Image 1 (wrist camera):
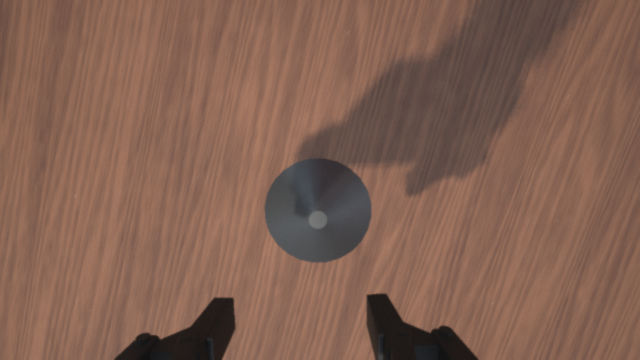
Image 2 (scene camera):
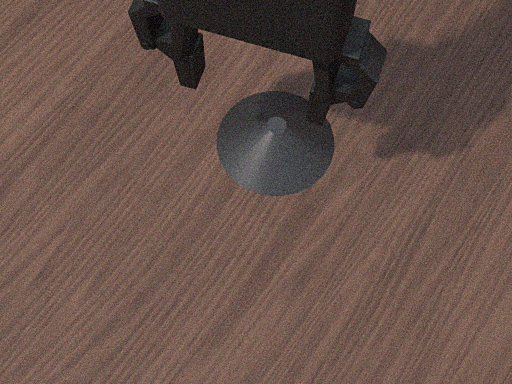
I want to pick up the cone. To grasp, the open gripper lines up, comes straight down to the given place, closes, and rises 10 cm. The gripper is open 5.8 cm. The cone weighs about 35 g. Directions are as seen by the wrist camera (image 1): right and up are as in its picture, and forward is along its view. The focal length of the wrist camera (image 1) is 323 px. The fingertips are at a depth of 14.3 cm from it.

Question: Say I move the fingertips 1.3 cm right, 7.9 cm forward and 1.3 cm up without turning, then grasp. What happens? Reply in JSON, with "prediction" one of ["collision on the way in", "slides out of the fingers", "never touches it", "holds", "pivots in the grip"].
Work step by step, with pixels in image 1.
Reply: Open fingertips: (284, 246) and (369, 244)
Their height above the table: 1.1 cm
Way in: clear.
The fingers overlap it by 0.6 cm from their tips.
They meet a corner or a slope.
That's too steep for friction to hold.
Answer: {"prediction": "slides out of the fingers"}

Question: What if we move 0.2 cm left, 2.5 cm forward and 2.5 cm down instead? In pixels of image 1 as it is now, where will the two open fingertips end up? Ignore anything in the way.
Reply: (243, 340) and (355, 338)

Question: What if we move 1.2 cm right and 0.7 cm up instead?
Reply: (262, 297) and (394, 294)

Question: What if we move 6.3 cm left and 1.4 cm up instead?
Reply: (91, 281) and (222, 278)
